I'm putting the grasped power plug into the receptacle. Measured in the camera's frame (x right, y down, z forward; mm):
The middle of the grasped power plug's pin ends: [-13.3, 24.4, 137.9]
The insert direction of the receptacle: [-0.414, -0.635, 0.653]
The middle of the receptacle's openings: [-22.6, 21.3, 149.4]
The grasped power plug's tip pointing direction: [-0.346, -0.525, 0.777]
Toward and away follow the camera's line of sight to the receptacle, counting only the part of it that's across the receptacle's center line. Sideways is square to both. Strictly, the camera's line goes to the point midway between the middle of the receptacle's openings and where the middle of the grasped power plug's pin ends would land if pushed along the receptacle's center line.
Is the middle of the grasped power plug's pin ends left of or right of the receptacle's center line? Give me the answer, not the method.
right
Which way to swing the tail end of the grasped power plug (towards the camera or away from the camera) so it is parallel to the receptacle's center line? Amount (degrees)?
10° away
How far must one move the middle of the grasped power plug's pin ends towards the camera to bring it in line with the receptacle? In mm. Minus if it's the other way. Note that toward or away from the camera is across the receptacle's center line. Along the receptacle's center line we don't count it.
-5
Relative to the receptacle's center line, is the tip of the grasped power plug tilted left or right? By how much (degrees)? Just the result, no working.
2° right
